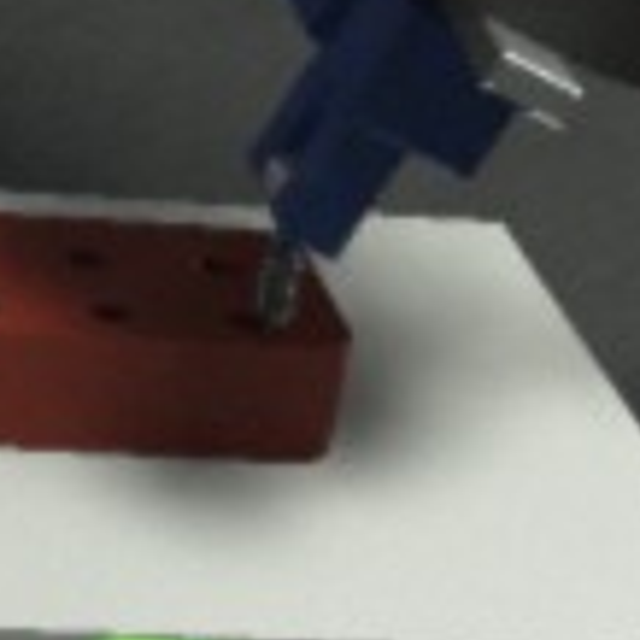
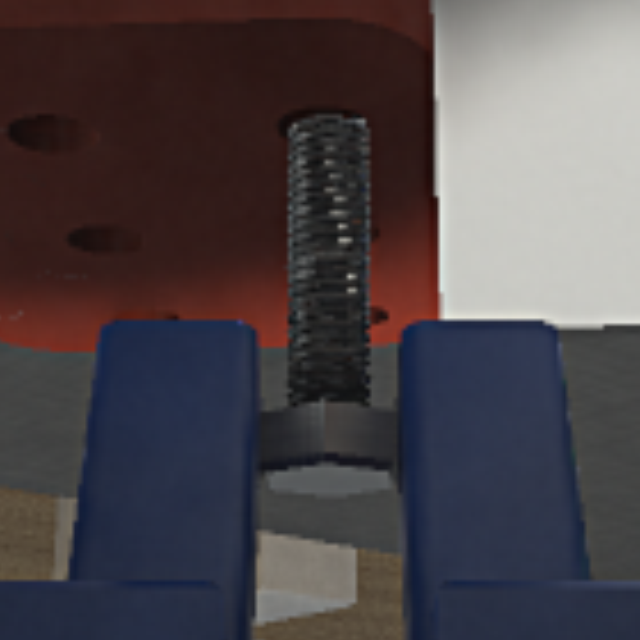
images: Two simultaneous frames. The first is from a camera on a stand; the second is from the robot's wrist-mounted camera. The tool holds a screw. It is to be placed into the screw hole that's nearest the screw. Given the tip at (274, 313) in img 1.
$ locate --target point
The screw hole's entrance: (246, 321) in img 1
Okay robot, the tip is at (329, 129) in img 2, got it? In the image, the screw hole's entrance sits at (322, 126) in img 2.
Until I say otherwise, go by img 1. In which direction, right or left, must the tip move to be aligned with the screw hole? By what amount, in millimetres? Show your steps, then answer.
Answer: Tip at (274, 313), screw hole at (246, 321)
Gap along the axis ≈ 2.1 mm
Pushed straight in, it lands at (271, 325)
Its miss has a component of 25.3 px right
Scale that way ≈ 6.29 px/mm
Offset = 25.3 / 6.29 = 4.0 mm
Answer: left, 4.0 mm

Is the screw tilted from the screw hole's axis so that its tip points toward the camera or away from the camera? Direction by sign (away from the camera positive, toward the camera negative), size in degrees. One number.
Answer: 0
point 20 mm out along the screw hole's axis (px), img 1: (268, 206)
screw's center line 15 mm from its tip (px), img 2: (329, 324)
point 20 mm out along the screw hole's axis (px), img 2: (322, 381)
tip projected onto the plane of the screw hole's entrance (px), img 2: (329, 103)

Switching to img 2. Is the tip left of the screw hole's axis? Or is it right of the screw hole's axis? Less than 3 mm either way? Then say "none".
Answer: none

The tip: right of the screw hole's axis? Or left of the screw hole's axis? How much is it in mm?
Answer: right, 0.5 mm
